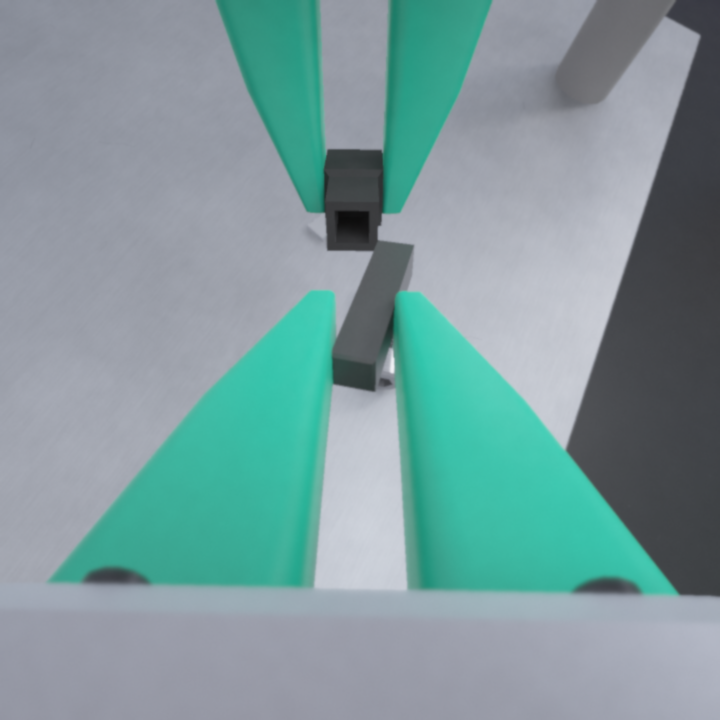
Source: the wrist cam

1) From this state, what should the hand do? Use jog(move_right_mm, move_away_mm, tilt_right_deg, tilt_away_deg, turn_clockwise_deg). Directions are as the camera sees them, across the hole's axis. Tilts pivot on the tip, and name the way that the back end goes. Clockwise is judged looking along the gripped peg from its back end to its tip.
jog(-9.9, -1.3, 14, -6, 0)
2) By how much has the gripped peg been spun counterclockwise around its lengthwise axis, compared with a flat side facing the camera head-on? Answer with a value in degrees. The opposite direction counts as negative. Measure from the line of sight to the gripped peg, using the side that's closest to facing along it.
+15
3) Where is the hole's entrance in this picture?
(352, 227)
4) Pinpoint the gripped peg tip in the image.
(396, 256)
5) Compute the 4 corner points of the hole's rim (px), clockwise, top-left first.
(334, 210), (369, 210), (369, 243), (335, 243)
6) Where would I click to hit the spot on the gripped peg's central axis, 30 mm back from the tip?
(362, 347)
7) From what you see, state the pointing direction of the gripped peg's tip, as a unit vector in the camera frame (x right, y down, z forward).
[0.25, -0.68, 0.69]
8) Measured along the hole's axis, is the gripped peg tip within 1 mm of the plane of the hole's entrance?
no
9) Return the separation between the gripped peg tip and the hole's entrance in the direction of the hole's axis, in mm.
14 mm
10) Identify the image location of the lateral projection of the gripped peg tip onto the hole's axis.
(350, 252)
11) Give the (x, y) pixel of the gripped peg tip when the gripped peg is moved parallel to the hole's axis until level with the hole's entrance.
(393, 230)
